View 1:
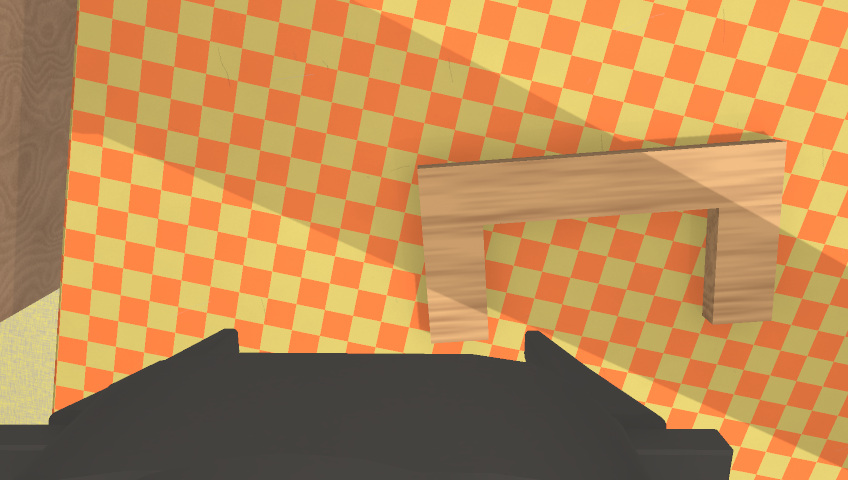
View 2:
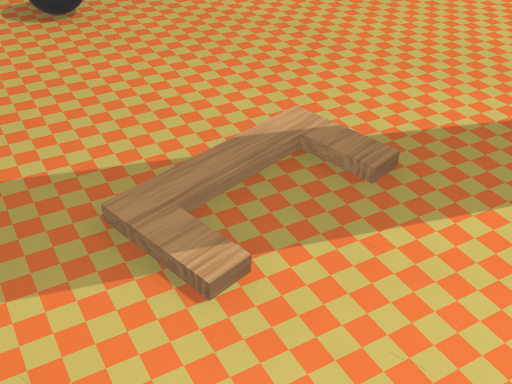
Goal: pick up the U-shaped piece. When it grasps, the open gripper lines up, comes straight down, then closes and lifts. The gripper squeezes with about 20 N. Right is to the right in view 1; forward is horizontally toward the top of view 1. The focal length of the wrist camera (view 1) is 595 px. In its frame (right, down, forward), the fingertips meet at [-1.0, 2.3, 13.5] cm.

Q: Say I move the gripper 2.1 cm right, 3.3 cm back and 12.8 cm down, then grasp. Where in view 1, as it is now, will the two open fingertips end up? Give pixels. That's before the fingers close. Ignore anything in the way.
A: [378, 286] and [523, 287]

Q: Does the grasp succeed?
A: Yes.
